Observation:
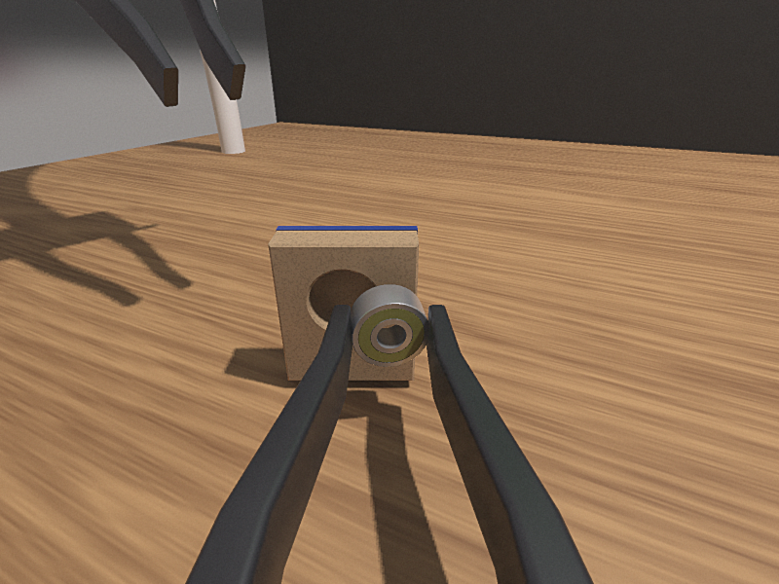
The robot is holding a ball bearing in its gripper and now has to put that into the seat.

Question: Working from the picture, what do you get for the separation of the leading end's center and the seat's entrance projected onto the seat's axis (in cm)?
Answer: 1.01

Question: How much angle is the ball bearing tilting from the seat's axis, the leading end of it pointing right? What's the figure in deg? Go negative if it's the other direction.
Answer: -9

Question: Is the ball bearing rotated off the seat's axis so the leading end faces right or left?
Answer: Left

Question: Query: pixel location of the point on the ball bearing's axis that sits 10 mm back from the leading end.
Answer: (390, 330)

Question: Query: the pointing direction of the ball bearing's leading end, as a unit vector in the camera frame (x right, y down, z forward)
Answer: [-0.15, -0.51, 0.85]

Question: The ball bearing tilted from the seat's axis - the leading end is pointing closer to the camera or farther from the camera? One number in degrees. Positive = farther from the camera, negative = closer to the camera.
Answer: -1

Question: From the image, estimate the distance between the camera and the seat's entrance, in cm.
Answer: 18.6 cm

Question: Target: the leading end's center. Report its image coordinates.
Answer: (386, 316)

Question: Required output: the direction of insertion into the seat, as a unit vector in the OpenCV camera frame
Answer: [0.00, -0.48, 0.88]

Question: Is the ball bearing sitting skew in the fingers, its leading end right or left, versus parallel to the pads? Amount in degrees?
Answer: 8° left

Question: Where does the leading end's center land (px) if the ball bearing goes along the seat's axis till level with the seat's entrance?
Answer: (386, 304)

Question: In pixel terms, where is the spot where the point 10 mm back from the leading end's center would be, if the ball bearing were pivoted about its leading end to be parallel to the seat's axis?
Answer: (386, 330)

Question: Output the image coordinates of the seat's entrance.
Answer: (344, 303)
